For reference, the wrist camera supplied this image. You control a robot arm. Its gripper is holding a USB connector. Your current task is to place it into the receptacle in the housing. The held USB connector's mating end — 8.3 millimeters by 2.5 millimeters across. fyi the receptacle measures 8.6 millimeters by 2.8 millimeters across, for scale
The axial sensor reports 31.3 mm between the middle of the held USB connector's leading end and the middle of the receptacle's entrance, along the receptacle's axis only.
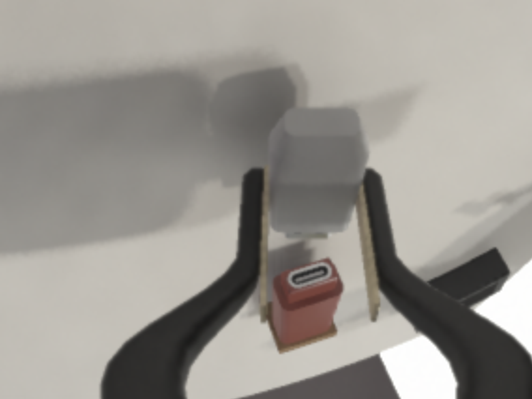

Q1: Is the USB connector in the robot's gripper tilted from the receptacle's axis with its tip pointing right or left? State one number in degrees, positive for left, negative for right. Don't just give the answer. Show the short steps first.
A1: Tip at [307, 233]
30 mm back along its center line: [318, 152]
If it were straight, that would be at [317, 148]
The difference has a component of 1.0 px right
At about 7.51 px/mm, that's 1.0 / 7.51 = 0.1 mm
Its back end leans asin(0.1 / 30) = 0° that way
=> 0

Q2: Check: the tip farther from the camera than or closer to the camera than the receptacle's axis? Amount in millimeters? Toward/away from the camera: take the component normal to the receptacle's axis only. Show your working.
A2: Tip at [307, 233], receptacle at [309, 275]
Gap along the axis ≈ 31.3 mm
Pushed straight in, it lands at [300, 285]
Its miss has a component of 11.0 px closer to the camera
Scale that way ≈ 4.1 px/mm
Offset = 11.0 / 4.1 = 2.7 mm
=> Closer, 2.7 mm

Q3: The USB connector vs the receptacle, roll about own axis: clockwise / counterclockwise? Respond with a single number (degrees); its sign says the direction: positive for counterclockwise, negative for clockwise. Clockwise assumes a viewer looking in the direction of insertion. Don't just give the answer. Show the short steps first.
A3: Across its tip, its midline runs from [283, 233] to [330, 233]
Matched to the receptacle, that would run from [285, 240] to [329, 226]
So it's rolled about 19° clockwise
=> -19
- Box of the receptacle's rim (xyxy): [291, 265, 328, 284]
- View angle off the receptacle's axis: 19°
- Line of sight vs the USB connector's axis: 21°
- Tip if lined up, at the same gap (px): [318, 221]
